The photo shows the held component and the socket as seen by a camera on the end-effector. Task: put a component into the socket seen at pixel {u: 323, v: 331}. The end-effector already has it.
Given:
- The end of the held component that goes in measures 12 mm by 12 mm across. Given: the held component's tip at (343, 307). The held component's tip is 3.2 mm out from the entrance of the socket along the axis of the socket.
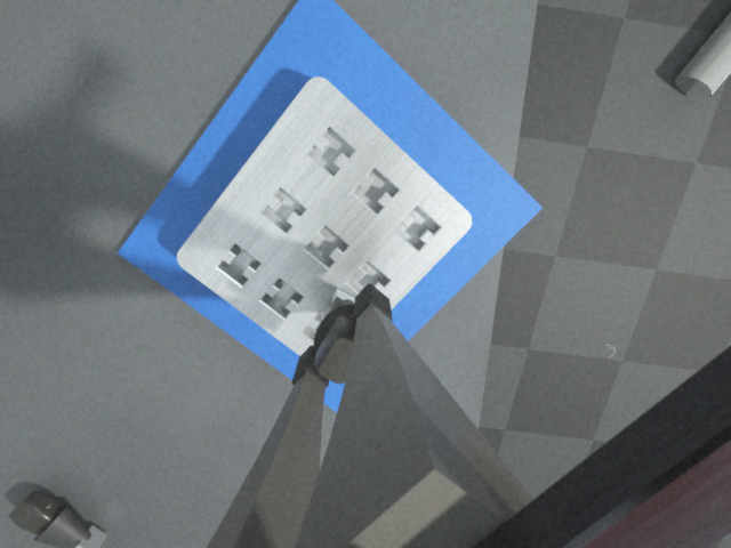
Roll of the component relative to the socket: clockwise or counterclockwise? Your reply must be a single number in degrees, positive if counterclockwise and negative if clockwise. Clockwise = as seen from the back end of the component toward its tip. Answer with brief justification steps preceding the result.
Across its tip, its midline runs from (330, 300) to (355, 313)
Matched to the socket, that would run from (332, 298) to (353, 315)
So it's rolled about 11° counterclockwise
Final answer: 11

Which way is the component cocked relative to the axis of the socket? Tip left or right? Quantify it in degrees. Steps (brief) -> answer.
Tip at (343, 307)
30 mm back along its center line: (341, 337)
If it were straight, that would be at (338, 341)
The difference has a component of 2.5 px right
At about 2.97 px/mm, that's 2.5 / 2.97 = 0.8 mm
Its back end leans asin(0.8 / 30) = 2° that way, so its tip points left
Final answer: Left, 2°

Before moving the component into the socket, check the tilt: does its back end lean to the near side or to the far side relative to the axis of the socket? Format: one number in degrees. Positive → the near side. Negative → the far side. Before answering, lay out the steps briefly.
Tip at (343, 307)
30 mm back along its center line: (341, 337)
If it were straight, that would be at (338, 341)
The difference has a component of 4.4 px to the near side
At about 2.68 px/mm, that's 4.4 / 2.68 = 1.6 mm
Its back end leans asin(1.6 / 30) = 3° that way, so its tip points to the far side
Final answer: 3

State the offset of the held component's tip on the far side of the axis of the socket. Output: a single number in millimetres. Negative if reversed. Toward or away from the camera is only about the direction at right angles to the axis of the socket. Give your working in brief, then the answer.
Tip at (343, 307), socket at (323, 331)
Gap along the axis ≈ 3.2 mm
Pushed straight in, it lands at (343, 304)
Its miss has a component of 30.0 px to the near side
Scale that way ≈ 2.2 px/mm
Offset = 30.0 / 2.2 = 13.6 mm
Final answer: -13.6

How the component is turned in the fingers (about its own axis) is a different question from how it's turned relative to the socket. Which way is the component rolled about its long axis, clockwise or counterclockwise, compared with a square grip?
Counterclockwise
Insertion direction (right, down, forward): [0.00, -0.31, 0.95]
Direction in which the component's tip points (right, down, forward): [-0.04, -0.26, 0.96]
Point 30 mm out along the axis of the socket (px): (315, 368)
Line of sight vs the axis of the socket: 26°
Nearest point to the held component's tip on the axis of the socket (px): (322, 334)
